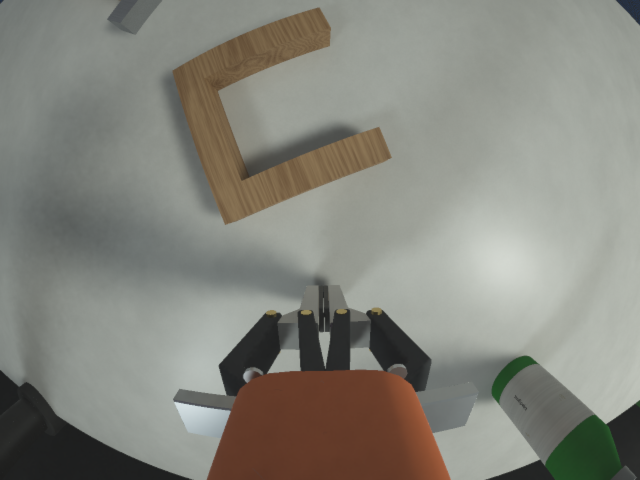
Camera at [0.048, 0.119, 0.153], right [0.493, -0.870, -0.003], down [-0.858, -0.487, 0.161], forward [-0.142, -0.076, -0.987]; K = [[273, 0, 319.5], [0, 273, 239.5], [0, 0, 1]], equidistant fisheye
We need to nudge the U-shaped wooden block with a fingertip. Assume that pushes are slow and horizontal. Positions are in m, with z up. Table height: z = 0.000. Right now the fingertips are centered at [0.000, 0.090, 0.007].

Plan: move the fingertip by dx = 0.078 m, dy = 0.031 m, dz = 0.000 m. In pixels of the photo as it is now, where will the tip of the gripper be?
[345, 146]

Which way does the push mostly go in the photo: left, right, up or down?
up

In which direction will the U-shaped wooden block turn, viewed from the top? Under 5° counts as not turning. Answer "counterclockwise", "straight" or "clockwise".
counterclockwise
